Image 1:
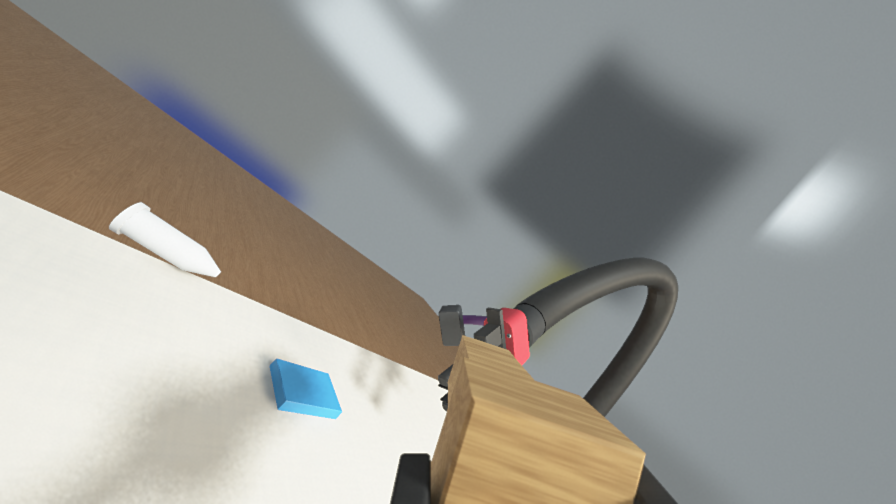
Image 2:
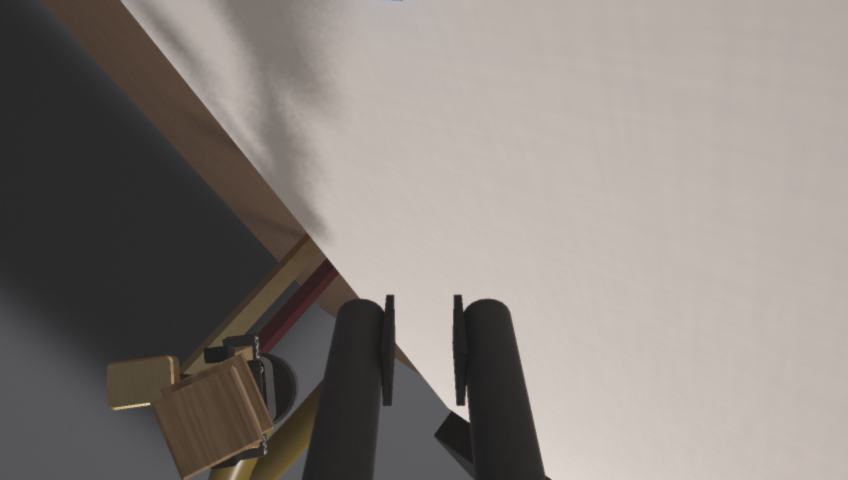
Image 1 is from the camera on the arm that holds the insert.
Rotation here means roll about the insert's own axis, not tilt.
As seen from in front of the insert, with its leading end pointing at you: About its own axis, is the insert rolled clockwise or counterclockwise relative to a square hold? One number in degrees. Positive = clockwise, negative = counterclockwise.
-18
